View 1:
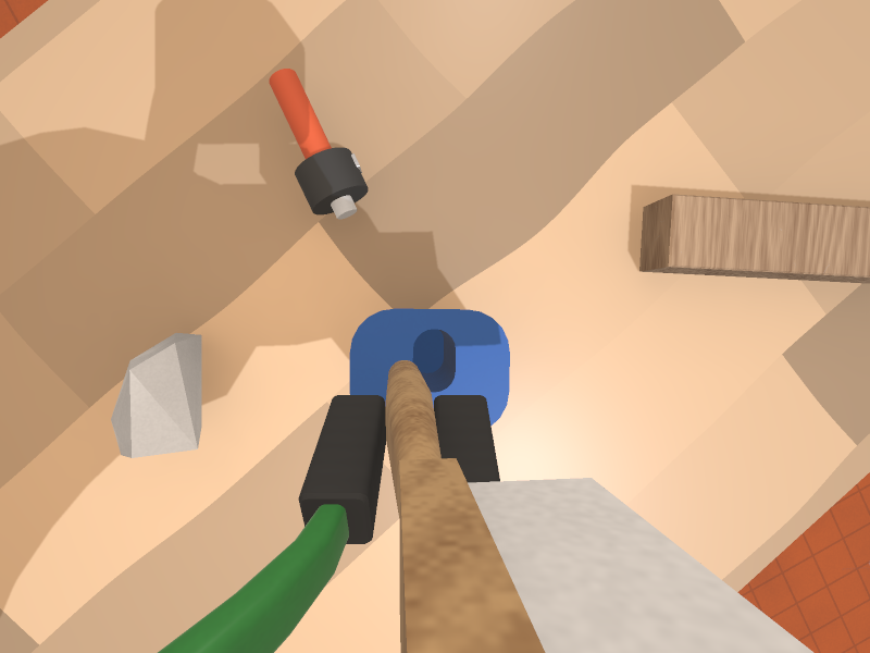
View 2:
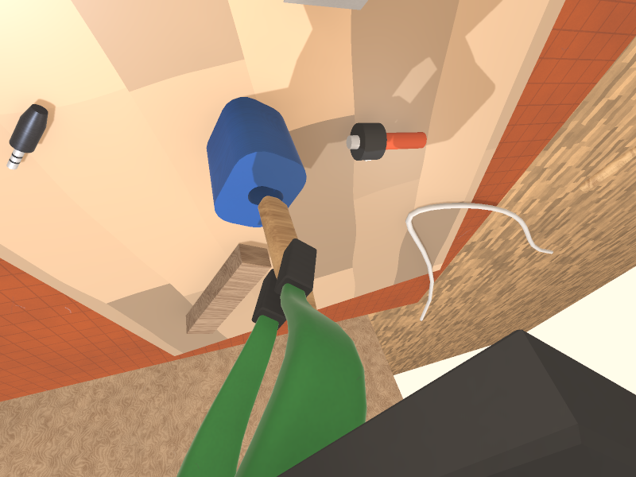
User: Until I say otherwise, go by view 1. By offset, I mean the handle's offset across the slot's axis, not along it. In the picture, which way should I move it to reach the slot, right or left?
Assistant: right
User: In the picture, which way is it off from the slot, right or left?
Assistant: left
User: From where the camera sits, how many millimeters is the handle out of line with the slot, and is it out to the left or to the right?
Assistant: 8.1 mm, to the left
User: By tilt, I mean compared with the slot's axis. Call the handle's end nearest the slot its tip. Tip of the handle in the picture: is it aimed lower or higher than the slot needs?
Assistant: lower
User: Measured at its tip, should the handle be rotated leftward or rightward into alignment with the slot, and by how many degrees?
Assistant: Rightward, 2°
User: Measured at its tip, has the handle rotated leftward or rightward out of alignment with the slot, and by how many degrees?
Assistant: Leftward, 2°
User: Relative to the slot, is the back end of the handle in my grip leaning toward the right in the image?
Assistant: Yes
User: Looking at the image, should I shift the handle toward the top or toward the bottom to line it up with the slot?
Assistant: Shift it toward the top of the image.
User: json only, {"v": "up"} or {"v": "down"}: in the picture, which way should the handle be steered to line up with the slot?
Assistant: {"v": "up"}
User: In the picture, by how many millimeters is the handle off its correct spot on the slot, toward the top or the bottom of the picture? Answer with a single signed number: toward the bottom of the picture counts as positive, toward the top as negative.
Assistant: +4.4 mm
